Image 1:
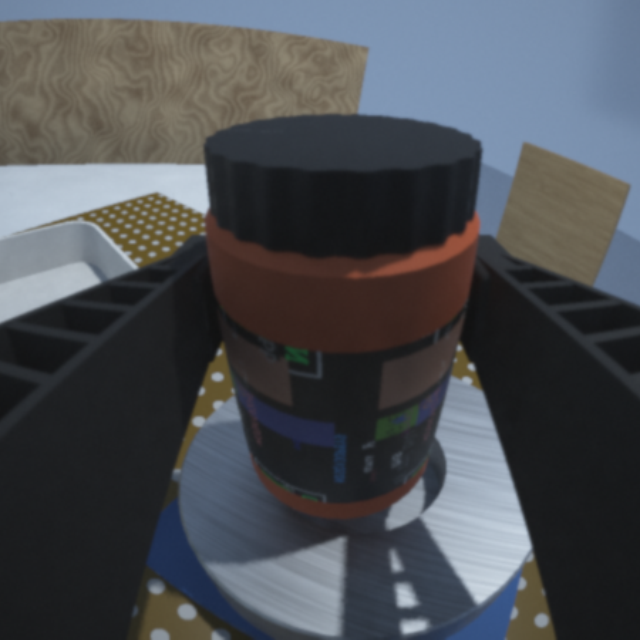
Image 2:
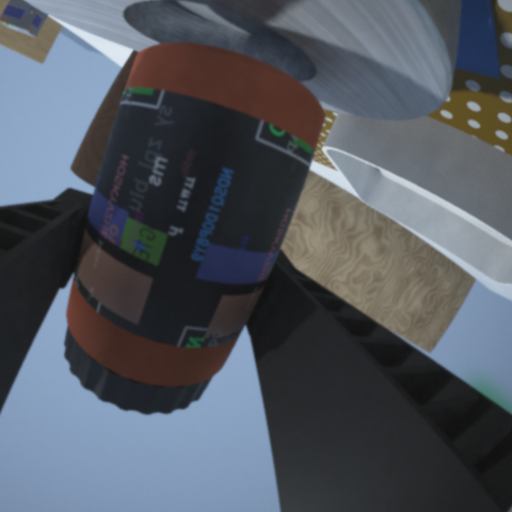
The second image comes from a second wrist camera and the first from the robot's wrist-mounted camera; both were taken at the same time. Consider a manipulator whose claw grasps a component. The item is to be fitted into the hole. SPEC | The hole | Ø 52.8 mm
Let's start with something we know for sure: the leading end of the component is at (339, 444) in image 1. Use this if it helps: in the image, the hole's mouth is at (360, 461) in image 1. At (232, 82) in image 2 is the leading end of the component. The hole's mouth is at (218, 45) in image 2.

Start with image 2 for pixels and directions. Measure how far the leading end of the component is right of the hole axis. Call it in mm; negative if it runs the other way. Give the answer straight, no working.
6.4

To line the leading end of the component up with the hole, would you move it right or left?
Left
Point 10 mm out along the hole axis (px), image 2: (207, 79)
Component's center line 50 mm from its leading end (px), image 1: (341, 310)
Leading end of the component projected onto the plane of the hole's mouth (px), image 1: (339, 462)

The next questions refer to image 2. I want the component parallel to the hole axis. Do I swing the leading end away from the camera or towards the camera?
Towards

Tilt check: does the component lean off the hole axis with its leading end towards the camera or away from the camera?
Away
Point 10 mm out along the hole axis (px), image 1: (361, 440)
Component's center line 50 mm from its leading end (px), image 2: (173, 257)
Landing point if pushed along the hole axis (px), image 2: (241, 53)

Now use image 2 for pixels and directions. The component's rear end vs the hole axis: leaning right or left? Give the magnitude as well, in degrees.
0 deg
